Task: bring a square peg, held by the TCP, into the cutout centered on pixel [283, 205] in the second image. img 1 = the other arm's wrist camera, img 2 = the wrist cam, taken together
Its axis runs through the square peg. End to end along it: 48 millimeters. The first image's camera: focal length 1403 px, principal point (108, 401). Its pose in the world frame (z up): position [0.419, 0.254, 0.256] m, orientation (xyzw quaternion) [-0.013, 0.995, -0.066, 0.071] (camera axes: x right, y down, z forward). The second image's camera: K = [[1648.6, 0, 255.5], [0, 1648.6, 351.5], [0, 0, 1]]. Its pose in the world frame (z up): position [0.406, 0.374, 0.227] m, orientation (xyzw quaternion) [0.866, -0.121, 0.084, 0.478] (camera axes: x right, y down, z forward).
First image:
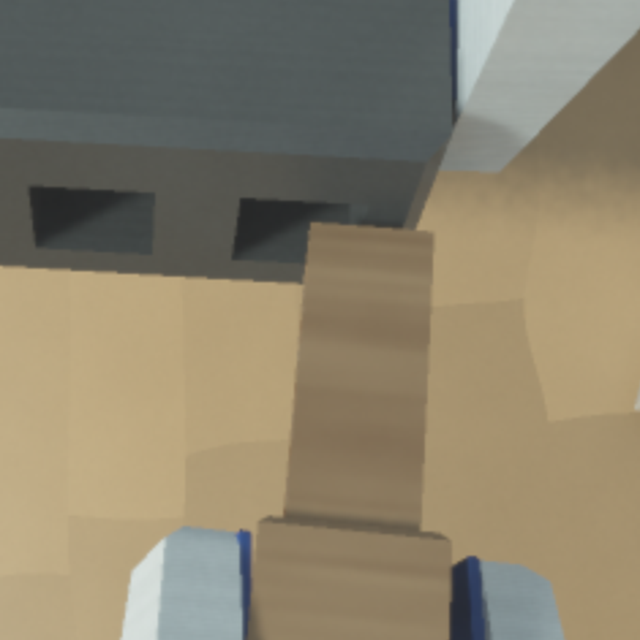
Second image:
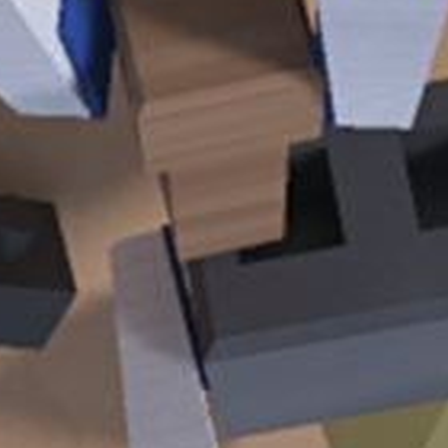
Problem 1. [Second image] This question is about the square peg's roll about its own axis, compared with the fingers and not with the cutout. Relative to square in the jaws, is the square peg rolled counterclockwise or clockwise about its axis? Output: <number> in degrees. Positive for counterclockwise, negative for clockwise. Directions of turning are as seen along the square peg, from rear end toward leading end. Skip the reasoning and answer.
+17.8
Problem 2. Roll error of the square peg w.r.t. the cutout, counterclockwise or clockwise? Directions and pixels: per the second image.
Counterclockwise
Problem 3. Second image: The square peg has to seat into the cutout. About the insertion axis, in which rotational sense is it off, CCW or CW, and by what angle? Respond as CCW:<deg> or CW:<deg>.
CCW:3.4
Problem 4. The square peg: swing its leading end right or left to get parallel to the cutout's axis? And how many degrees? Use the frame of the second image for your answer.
3.3° right
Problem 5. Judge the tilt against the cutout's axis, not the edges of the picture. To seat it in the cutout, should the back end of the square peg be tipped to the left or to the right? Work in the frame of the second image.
left
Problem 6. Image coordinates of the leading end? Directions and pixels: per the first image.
(366, 257)
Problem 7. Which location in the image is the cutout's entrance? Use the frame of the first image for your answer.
(297, 233)
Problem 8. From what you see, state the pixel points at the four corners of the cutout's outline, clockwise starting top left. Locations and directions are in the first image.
(240, 197), (368, 205), (349, 266), (231, 259)
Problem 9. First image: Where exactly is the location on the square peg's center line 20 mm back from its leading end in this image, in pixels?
(354, 430)
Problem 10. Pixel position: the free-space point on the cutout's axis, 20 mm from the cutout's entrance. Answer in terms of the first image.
(293, 407)
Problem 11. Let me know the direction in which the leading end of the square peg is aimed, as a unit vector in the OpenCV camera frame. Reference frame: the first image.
[0.13, -0.91, 0.39]
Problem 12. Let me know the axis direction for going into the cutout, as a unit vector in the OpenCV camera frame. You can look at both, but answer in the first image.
[0.07, -0.92, 0.39]
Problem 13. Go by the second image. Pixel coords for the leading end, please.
(218, 201)
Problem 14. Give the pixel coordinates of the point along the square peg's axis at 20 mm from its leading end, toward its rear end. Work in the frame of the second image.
(215, 132)
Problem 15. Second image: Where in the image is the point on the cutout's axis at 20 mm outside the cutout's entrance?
(276, 138)
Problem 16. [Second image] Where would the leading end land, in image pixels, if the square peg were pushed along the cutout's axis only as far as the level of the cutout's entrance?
(219, 206)
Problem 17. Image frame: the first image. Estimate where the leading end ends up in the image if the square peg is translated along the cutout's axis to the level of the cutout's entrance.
(366, 244)
